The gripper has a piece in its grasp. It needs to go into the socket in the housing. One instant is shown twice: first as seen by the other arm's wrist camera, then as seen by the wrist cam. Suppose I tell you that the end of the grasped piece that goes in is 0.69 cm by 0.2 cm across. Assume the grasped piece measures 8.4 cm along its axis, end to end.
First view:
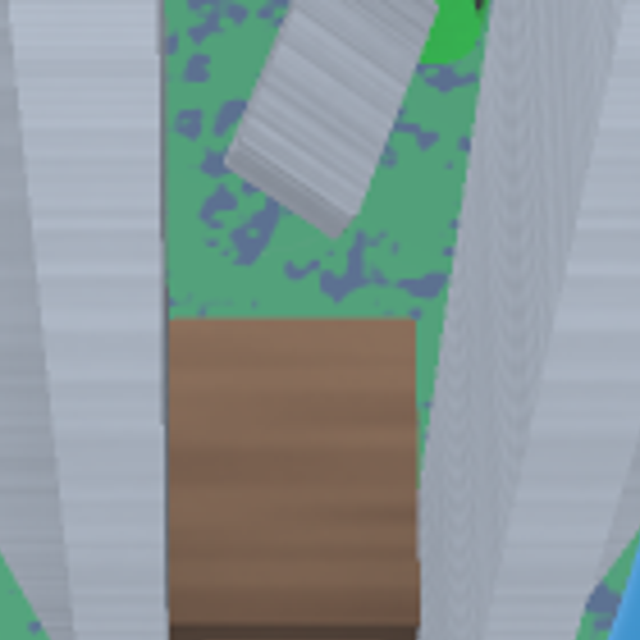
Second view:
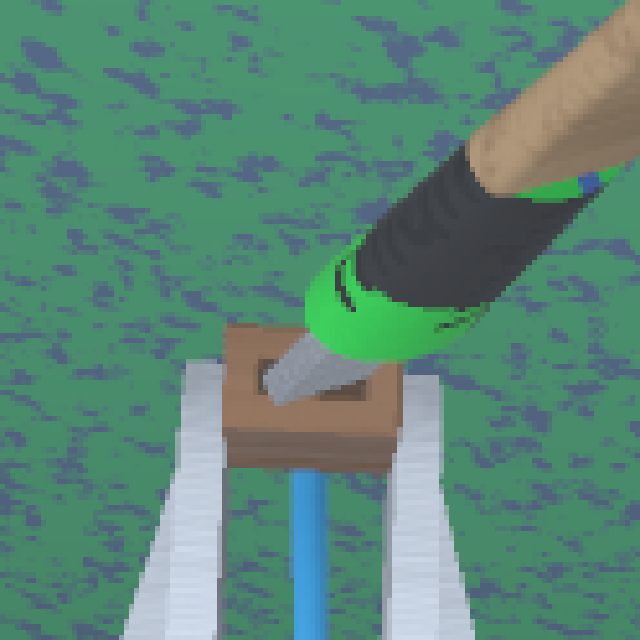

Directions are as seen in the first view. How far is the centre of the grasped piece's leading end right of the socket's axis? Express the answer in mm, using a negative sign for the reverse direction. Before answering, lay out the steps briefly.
Tip at (289, 192), socket at (289, 353)
Gap along the axis ≈ 7.9 mm
Pushed straight in, it lands at (290, 338)
Its miss has a component of 0.5 px right
Scale that way ≈ 20.07 px/mm
Offset = 0.5 / 20.07 = 0.0 mm
=> 0.0
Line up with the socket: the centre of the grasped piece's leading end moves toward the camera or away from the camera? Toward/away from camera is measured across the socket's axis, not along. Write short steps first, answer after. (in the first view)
Tip at (289, 192), socket at (289, 353)
Gap along the axis ≈ 7.9 mm
Pushed straight in, it lands at (290, 338)
Its miss has a component of 14.5 px toward the camera
Scale that way ≈ 11.28 px/mm
Offset = 14.5 / 11.28 = 1.3 mm
=> Away
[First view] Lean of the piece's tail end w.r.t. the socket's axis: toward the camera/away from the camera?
Away
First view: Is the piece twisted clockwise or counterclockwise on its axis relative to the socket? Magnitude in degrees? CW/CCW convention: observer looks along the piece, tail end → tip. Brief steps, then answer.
Across its tip, its midline runs from (230, 152) to (346, 230)
Matched to the socket, that would run from (223, 173) to (354, 210)
So it's rolled about 24° counterclockwise
=> Counterclockwise, 24°
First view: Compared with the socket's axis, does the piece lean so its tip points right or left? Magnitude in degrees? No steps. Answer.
Left, 18°
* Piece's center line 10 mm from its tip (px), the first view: (347, 49)
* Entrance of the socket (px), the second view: (313, 378)
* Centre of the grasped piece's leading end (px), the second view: (313, 378)
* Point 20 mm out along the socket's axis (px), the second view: (316, 326)
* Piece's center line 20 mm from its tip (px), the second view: (427, 269)
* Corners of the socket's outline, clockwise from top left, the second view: (259, 357), (368, 363), (367, 399), (258, 393)
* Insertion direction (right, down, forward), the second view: [-0.19, 0.08, 0.98]
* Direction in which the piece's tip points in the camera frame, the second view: [-0.49, 0.25, 0.84]
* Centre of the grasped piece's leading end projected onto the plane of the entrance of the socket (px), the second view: (312, 397)
